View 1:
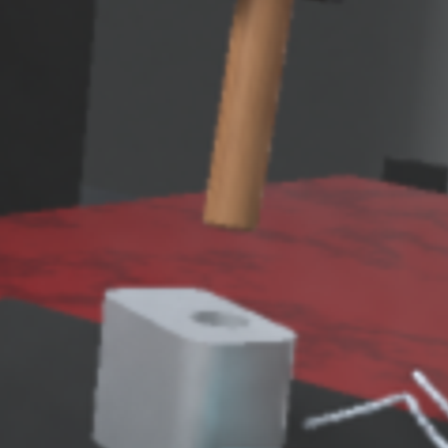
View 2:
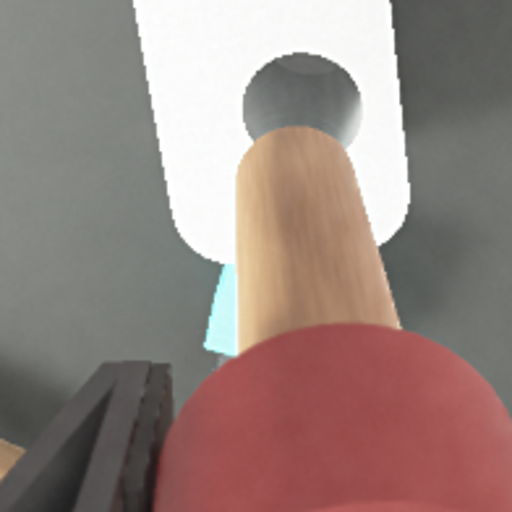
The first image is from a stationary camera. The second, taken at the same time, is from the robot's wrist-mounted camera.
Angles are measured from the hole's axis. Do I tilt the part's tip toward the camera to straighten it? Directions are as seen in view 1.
No.

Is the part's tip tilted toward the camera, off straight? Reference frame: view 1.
Yes.

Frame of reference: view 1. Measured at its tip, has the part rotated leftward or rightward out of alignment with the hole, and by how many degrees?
Leftward, 2.7°
